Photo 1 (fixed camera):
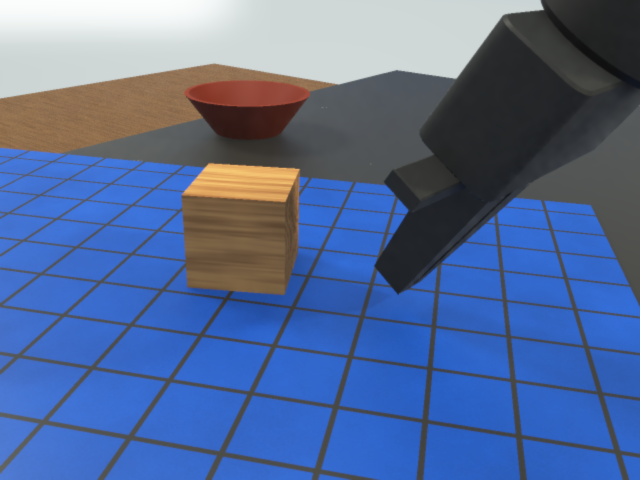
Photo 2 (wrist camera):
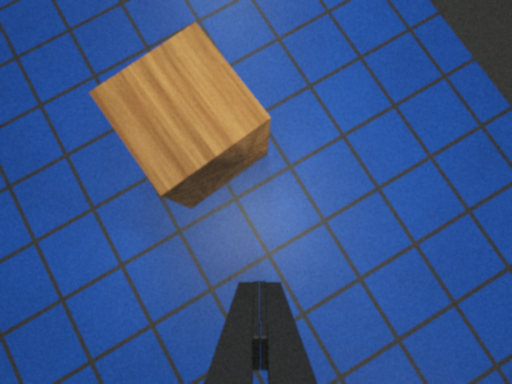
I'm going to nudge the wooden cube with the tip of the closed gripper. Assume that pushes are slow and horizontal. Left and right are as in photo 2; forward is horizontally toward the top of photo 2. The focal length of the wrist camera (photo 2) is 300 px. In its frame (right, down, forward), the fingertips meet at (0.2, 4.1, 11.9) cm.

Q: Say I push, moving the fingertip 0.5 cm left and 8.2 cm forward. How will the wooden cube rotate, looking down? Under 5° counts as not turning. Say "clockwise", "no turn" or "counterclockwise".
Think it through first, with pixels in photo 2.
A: The push goes from (259, 295) to (247, 101).
In photo 2, it goes mostly up.
The center of mass is at (193, 128). Projected to the push's height, it's at (198, 136).
The push's line passes right of the center of mass.
Pushing up, right of the center of mass, turns it counterclockwise.
Answer: counterclockwise
